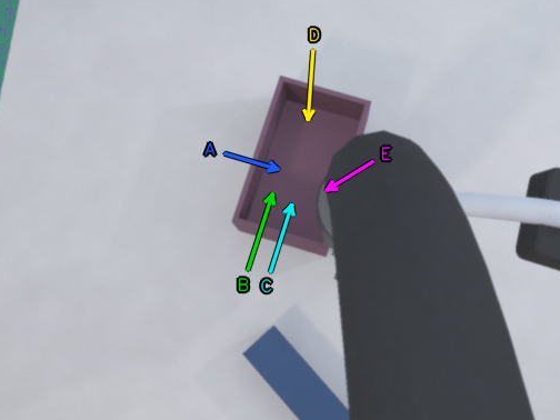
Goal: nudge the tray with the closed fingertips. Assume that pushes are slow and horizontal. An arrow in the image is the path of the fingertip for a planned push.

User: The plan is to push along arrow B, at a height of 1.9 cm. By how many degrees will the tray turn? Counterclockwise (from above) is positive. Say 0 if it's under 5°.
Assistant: -8
